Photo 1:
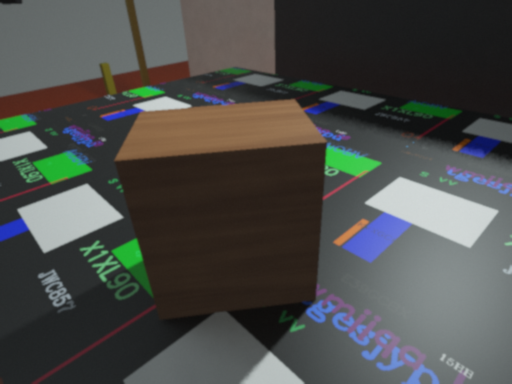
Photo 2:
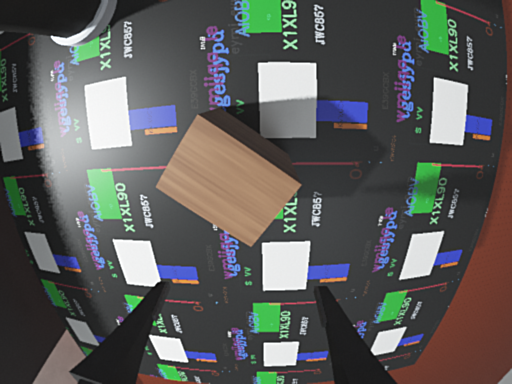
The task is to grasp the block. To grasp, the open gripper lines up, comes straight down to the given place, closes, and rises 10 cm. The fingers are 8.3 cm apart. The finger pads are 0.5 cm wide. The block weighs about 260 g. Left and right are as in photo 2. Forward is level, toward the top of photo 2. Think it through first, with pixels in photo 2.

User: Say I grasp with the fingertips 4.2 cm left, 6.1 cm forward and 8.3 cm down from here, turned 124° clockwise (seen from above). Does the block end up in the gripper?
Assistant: Open fingertips: (168, 190) and (221, 104)
Their height above the table: 5.8 cm
Way in: clear.
The fingers overlap it by 3.1 cm from their tips.
Width at the pads: 5.8 cm
Once gripped, the pads press on it head-on.
Weight: about 260 g
Center of mass: (232, 167), 3.5 cm horizontally from the middle of where it's gripped
The pads can hold that.
Answer: Yes.
